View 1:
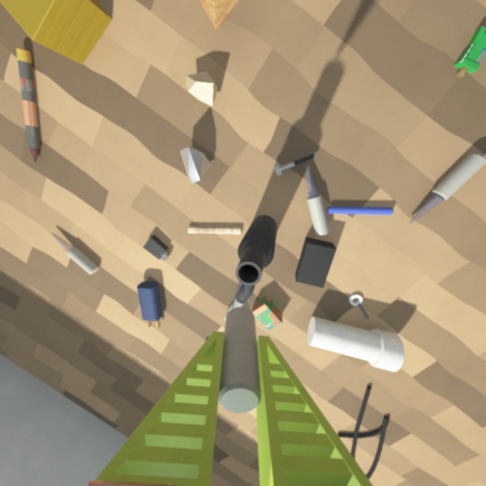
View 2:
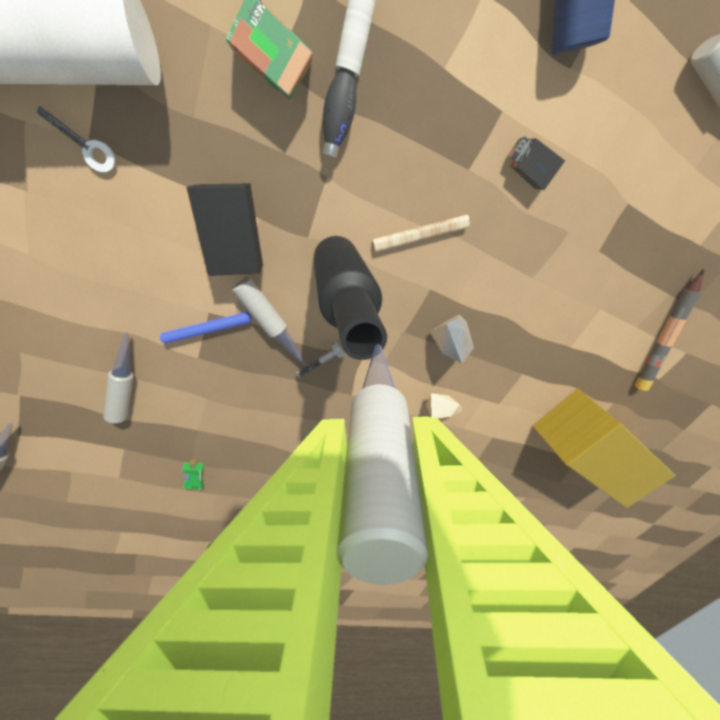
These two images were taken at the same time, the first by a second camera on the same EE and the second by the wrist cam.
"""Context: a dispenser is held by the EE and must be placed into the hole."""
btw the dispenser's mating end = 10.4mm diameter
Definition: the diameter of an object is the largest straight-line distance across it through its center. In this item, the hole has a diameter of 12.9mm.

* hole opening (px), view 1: [248, 273]
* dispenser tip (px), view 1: [240, 282]
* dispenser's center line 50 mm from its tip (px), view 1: [240, 351]
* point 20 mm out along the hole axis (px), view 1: [242, 290]
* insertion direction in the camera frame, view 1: [0.17, -0.32, 0.93]
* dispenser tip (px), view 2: [378, 347]
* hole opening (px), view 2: [364, 339]
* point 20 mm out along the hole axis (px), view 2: [374, 370]
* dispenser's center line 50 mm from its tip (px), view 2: [380, 465]
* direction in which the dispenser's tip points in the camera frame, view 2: [0.04, -0.49, 0.87]
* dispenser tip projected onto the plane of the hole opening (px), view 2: [372, 334]
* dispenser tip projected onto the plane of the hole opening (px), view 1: [243, 274]
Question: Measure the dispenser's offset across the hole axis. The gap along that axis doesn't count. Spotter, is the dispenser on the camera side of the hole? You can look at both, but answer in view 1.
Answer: No
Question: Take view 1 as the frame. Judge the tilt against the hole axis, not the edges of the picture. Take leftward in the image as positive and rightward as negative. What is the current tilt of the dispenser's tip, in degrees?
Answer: 10.7°
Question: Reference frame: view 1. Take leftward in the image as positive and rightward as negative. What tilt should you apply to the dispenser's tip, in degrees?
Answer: -10.7°
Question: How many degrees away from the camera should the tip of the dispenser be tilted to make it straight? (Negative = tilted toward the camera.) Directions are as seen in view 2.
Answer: -4.8°
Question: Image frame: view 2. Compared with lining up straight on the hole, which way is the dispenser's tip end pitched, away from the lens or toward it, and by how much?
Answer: Away from the lens, 4.8°
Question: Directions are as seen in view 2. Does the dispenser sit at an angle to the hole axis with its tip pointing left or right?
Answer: right
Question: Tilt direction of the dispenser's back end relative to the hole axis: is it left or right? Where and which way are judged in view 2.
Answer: left
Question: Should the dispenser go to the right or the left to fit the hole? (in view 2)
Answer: It should go to the left.
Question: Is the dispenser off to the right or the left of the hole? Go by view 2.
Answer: It's off to the right.
